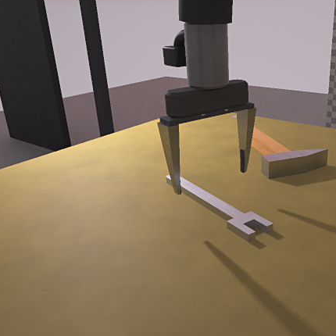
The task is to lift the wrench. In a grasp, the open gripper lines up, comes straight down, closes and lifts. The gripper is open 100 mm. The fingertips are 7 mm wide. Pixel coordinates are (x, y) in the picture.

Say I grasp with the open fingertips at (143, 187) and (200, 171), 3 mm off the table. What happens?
It swings in the fingers, since they grip too far from its center of mass.
